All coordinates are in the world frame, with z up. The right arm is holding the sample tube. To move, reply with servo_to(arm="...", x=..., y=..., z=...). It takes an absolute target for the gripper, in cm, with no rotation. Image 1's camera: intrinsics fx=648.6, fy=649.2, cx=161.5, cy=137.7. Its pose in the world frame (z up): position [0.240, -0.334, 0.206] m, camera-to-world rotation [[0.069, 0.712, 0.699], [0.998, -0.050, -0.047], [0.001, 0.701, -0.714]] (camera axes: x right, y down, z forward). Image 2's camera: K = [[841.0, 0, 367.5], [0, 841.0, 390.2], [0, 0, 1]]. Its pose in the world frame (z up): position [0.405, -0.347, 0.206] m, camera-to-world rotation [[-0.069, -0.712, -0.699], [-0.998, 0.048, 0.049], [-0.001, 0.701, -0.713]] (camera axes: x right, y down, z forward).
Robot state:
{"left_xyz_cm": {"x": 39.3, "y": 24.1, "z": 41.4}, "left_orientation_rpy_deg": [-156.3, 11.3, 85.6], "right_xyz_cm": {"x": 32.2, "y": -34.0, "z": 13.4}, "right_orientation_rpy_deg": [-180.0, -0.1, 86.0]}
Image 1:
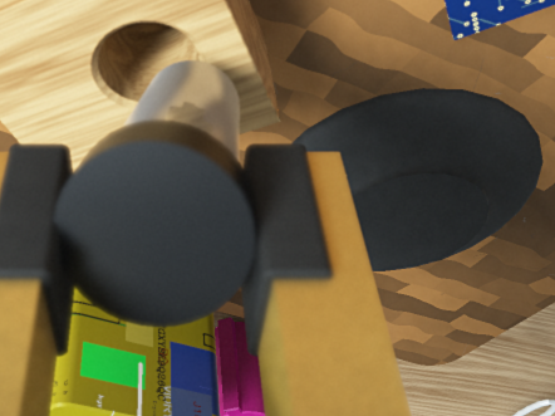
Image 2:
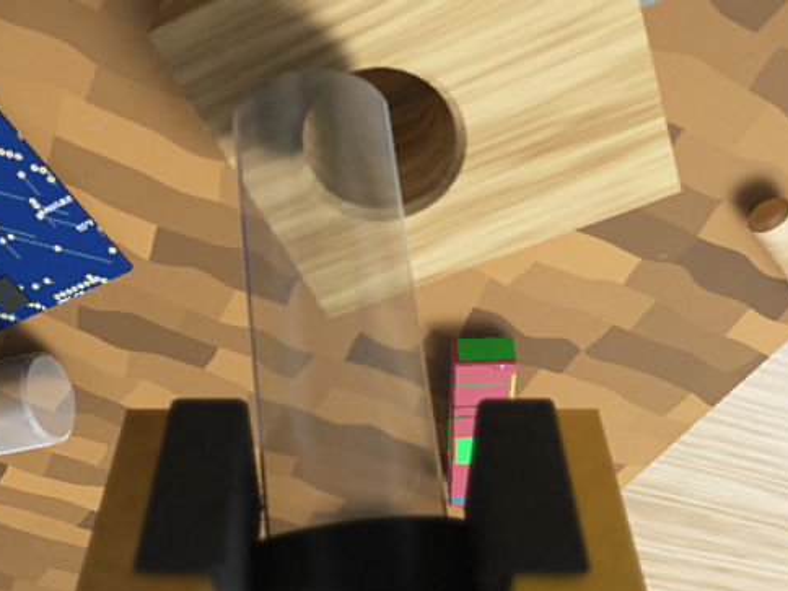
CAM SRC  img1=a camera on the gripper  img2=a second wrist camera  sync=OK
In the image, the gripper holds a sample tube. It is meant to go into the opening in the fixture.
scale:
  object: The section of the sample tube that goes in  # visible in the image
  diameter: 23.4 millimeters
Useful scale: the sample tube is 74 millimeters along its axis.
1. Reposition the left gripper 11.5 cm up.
servo_to(arm="left", x=39.3, y=24.1, z=52.9)

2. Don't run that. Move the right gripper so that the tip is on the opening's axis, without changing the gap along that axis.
servo_to(arm="right", x=31.4, y=-35.0, z=13.4)
